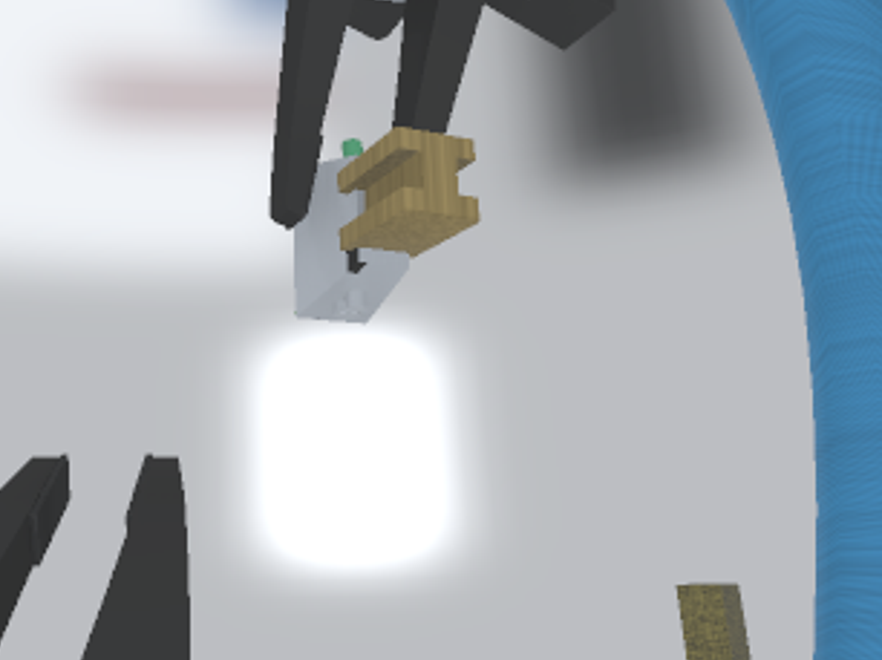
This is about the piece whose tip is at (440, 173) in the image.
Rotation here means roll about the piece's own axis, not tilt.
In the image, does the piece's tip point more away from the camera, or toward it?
toward
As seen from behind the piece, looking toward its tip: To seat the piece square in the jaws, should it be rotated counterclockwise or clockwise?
counterclockwise
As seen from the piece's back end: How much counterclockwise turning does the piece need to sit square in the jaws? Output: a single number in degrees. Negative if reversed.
+16
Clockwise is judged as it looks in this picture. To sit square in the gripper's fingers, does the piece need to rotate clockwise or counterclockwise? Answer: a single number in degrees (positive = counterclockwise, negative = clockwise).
-16
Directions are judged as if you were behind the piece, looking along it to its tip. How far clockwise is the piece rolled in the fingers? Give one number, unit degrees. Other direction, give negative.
+16
